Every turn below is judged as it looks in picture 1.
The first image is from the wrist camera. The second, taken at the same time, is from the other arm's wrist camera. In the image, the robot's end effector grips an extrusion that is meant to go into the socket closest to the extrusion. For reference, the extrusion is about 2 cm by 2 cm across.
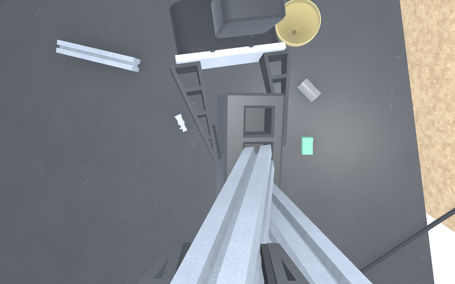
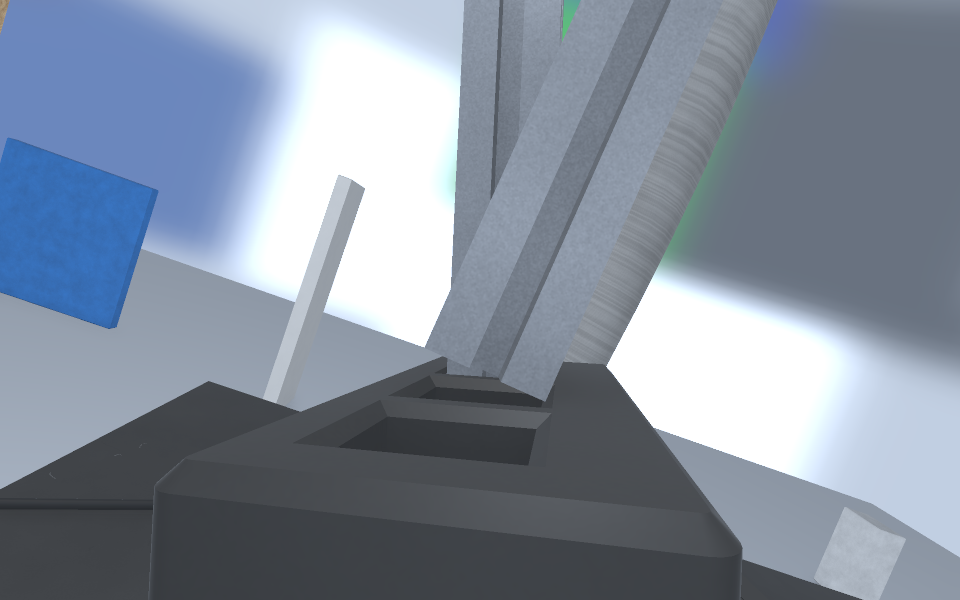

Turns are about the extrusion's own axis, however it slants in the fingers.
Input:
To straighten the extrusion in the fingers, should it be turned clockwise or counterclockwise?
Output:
clockwise
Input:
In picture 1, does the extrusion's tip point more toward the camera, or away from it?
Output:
away
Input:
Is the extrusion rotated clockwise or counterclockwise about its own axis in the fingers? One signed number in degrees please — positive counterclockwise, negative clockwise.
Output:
+12
